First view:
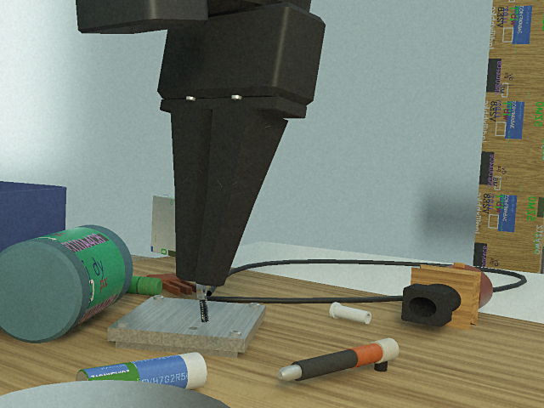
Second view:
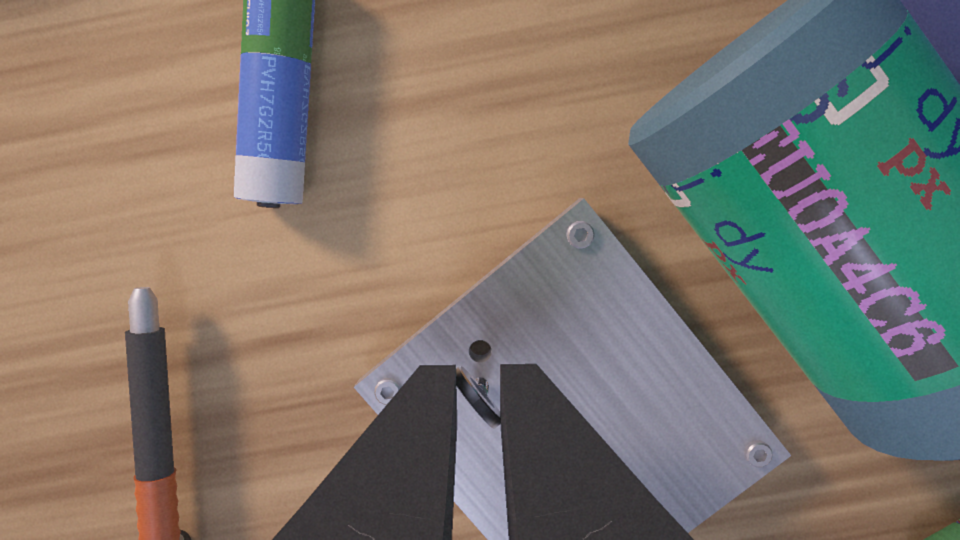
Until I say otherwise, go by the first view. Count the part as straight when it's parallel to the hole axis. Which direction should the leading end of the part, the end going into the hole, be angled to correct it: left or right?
left

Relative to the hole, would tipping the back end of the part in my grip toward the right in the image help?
Yes

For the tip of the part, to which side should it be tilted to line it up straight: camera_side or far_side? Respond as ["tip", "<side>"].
["tip", "camera_side"]

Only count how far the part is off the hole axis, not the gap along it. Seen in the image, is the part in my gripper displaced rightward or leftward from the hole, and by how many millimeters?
Rightward, 5.6 mm

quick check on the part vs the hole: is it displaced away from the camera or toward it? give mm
away from the camera, 4.4 mm

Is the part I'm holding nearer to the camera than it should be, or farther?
It's farther than it should be.
